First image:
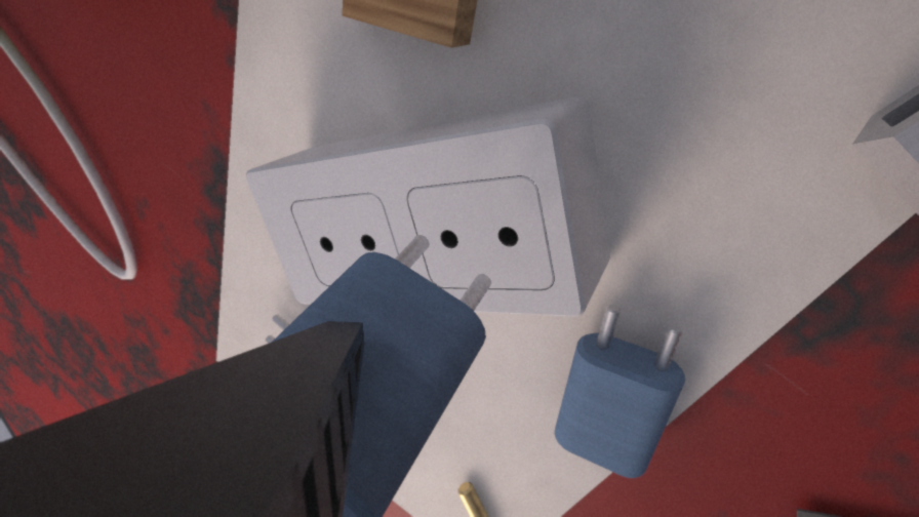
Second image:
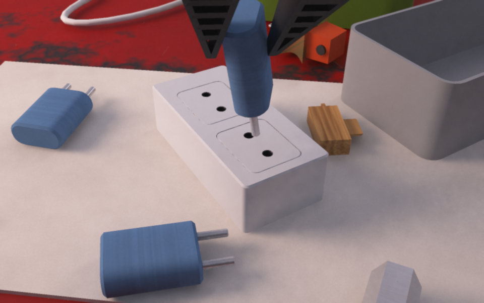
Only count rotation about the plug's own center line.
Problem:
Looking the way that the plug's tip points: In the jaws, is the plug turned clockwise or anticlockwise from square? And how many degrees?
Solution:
Clockwise, 26 deg
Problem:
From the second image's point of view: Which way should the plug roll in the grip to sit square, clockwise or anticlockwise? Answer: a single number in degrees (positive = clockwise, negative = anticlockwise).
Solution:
-26
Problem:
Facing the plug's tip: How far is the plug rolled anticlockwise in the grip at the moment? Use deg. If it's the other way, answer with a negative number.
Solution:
+26
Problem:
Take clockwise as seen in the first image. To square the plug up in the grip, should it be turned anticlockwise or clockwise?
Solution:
Anticlockwise
